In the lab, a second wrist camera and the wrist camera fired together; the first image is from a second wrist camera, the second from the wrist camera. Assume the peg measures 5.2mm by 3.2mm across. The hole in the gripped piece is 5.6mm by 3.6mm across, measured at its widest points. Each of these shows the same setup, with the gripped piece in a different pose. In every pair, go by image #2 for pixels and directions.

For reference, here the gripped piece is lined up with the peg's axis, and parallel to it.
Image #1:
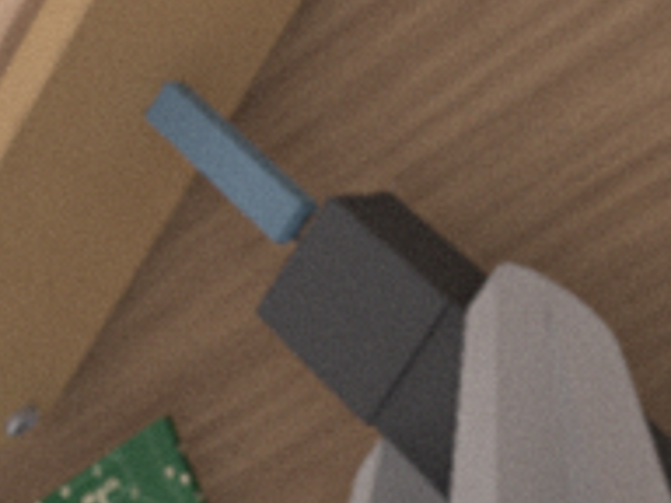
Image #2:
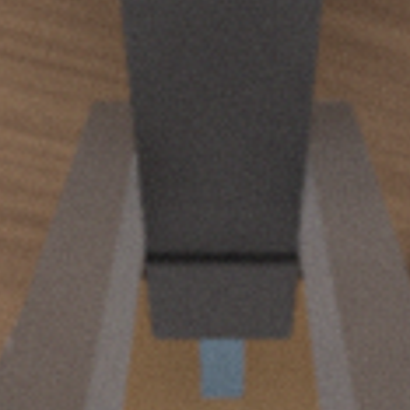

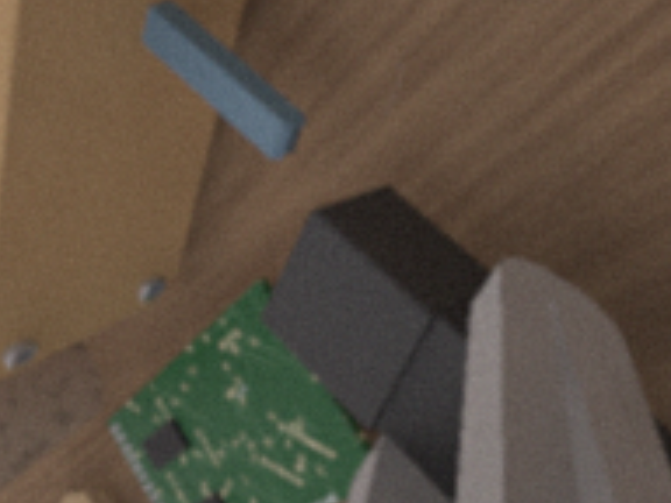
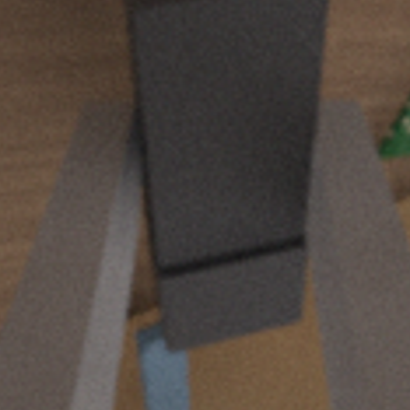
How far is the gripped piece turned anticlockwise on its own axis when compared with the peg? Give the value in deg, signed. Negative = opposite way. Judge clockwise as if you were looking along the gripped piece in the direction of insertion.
-11
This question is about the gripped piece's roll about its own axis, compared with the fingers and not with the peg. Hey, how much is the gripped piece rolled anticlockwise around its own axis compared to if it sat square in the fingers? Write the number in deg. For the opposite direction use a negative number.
13
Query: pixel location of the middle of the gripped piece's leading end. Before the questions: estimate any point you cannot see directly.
[222, 278]
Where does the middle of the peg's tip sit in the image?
[159, 332]
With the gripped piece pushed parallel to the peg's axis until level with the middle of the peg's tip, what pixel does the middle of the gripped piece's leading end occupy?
[222, 318]

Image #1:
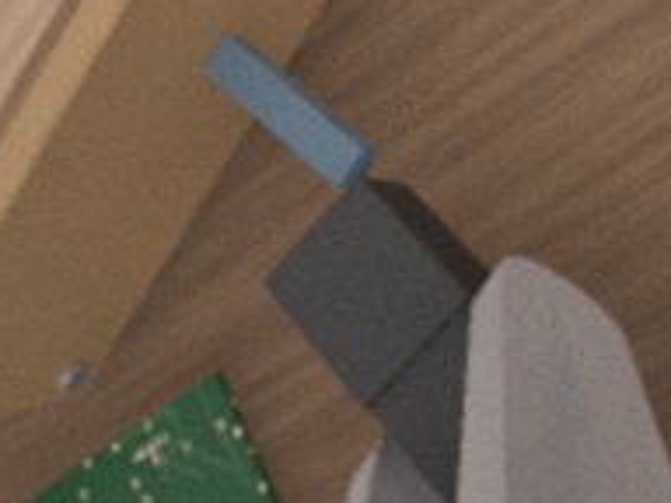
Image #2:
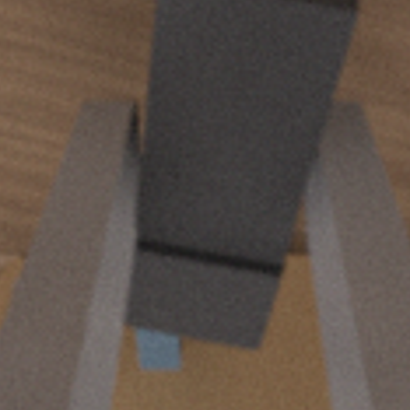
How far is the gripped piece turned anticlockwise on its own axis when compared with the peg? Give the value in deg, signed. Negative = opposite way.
-8
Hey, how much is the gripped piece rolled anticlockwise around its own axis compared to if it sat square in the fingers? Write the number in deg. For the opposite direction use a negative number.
-8
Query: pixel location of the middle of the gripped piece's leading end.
[199, 278]
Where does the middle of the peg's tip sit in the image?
[152, 265]
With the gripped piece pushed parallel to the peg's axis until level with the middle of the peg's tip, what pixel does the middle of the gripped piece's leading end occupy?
[200, 290]

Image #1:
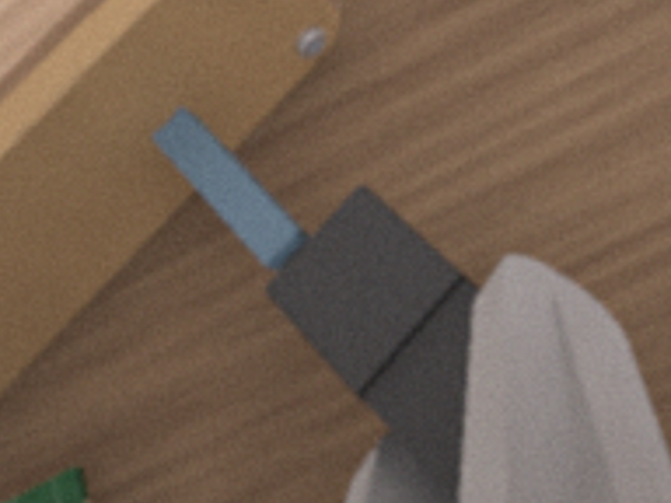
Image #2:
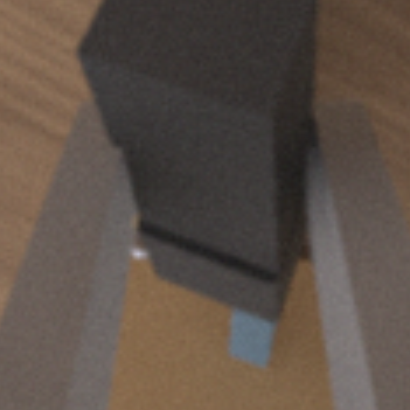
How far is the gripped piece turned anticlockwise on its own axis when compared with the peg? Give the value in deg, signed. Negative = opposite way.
-3
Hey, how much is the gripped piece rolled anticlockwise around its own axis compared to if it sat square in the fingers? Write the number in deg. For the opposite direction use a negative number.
-21
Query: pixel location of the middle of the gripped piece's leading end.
[234, 242]
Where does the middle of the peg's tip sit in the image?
[261, 272]
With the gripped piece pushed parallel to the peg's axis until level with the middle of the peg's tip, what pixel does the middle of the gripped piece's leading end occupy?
[233, 257]

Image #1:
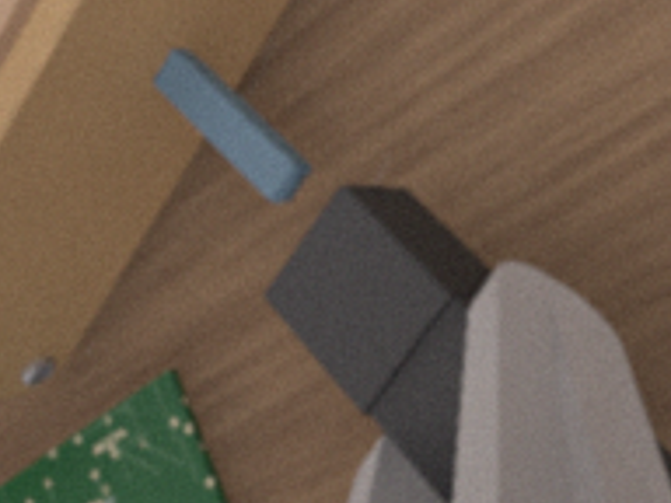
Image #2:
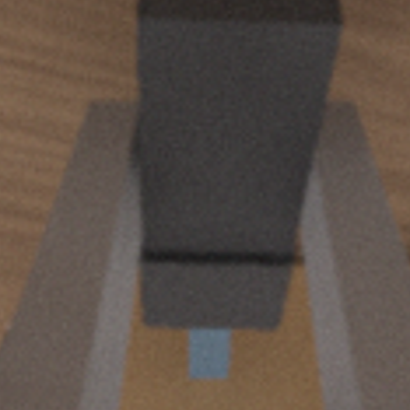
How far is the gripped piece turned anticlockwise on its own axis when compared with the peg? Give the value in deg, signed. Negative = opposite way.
-1
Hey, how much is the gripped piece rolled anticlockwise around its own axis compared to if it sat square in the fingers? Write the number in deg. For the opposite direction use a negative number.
0
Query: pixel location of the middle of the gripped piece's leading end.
[211, 268]
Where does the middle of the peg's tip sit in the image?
[210, 286]
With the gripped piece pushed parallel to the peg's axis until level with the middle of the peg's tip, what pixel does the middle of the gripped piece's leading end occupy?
[210, 302]
